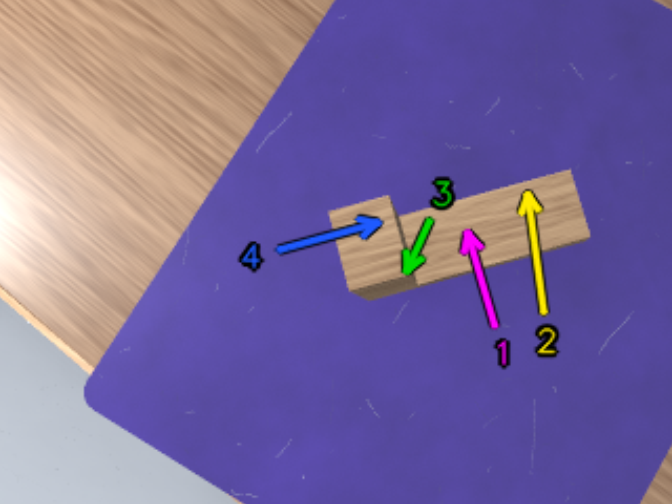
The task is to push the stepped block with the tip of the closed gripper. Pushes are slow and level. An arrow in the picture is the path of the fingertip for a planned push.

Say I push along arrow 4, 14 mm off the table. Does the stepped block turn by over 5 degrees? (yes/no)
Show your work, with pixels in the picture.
The push goes from (279, 249) to (377, 223).
In the picture, it goes mostly right.
The center of mass is at (431, 241).
The push's line passes above the center of mass.
Pushing right, above the center of mass, turns it clockwise.
Answer: yes
